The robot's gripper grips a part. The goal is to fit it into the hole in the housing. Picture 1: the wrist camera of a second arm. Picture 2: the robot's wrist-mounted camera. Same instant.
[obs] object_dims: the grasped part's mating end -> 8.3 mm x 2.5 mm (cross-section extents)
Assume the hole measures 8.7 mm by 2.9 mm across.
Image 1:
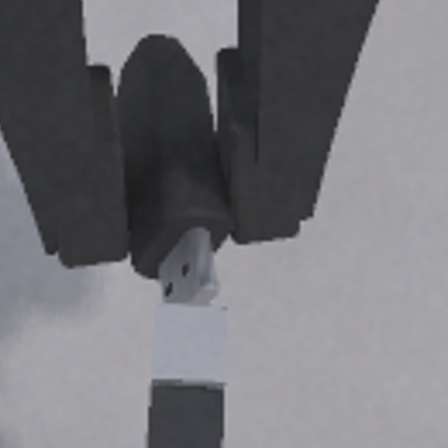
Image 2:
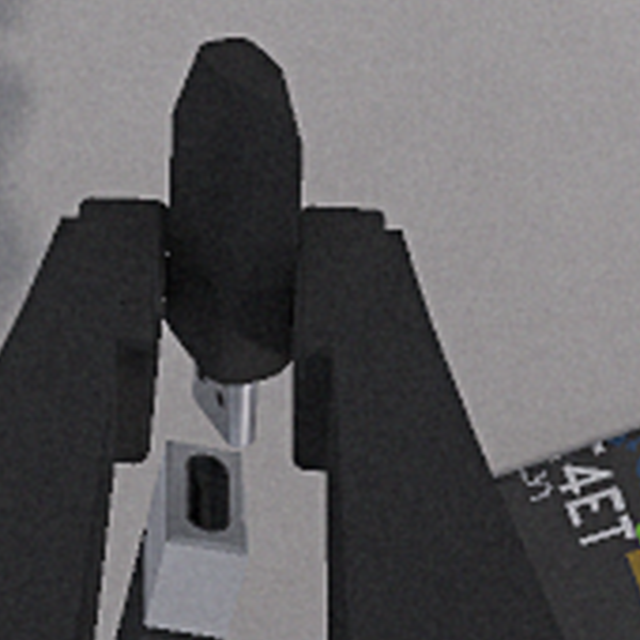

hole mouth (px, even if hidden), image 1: (190,339)
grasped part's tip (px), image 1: (193,310)
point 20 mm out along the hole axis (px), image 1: (198,166)
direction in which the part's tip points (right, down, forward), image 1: [0.15, 0.71, -0.69]
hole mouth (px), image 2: (207,492)
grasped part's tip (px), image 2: (223,418)
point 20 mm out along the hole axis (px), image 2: (266,272)
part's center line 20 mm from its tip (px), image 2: (233,195)
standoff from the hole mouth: 4.9 mm
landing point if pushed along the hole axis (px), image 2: (209,470)
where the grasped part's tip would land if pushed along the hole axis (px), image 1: (191,355)
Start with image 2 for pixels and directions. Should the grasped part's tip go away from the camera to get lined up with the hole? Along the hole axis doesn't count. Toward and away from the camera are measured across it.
no
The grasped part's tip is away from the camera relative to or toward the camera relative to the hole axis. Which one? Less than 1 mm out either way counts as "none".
away
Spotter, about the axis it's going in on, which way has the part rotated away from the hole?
Counterclockwise
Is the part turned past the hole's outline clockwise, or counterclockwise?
counterclockwise
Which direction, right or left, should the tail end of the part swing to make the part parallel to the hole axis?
right
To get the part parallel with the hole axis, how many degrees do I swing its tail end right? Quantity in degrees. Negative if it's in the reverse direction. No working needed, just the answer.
10
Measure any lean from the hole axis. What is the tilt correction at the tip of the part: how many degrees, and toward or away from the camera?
3° toward the camera
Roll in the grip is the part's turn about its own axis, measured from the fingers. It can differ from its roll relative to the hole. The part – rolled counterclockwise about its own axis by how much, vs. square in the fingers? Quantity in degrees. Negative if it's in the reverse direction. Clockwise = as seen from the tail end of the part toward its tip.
28
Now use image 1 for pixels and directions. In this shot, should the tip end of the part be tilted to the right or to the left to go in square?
It should be tilted to the left.
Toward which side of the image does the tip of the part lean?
Right
